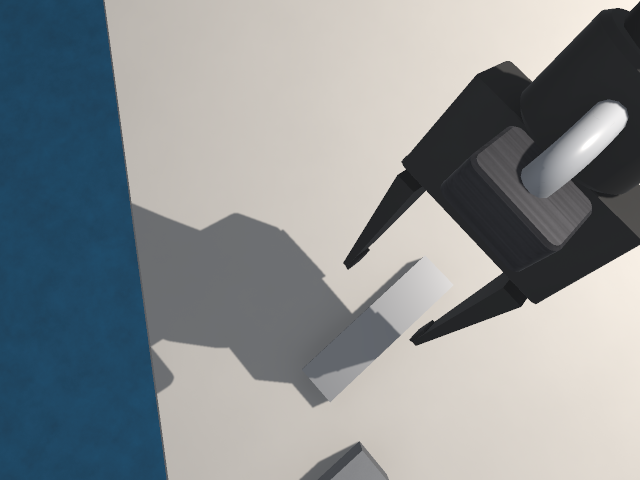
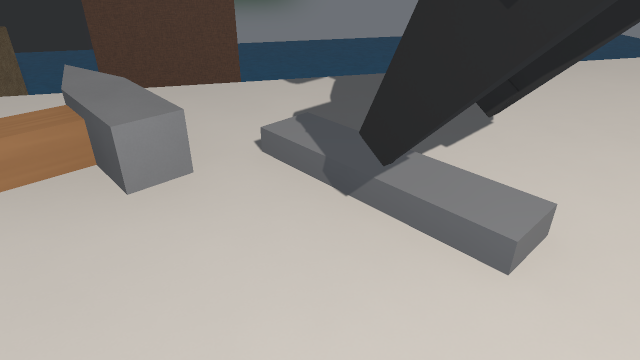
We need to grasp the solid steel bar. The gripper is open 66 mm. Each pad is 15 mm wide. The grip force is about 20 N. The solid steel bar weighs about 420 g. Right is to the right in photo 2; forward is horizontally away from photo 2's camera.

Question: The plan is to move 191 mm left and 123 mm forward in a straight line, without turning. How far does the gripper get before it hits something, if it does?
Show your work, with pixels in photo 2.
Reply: Path of the gripper's tip: (435, 124) to (98, 54)
Height above the table: 29 mm to 29 mm
After 110 mm, a finger hits the hammer at (167, 100).
Answer: About 110 mm
